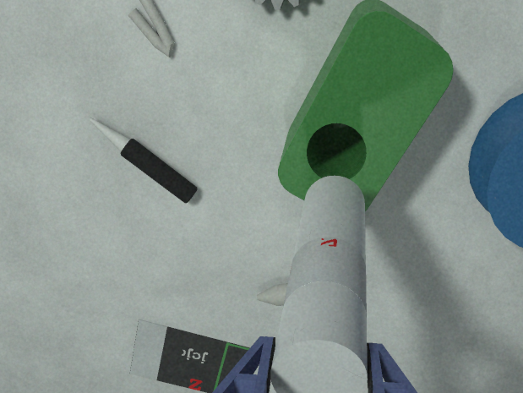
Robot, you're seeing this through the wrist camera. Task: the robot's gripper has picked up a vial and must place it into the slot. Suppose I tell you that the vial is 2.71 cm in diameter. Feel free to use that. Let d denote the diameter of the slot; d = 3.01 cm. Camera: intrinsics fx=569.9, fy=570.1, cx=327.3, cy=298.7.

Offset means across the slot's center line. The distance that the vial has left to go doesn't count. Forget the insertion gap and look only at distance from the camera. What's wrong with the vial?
Too far from the camera.
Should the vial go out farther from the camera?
No
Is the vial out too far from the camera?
Yes
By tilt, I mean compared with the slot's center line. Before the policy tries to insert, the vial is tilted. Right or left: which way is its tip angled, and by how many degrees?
Right, 2 degrees
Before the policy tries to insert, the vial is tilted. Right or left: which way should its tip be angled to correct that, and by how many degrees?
Left, 2 degrees
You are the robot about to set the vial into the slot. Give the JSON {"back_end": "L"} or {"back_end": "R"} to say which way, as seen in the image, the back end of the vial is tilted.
{"back_end": "L"}
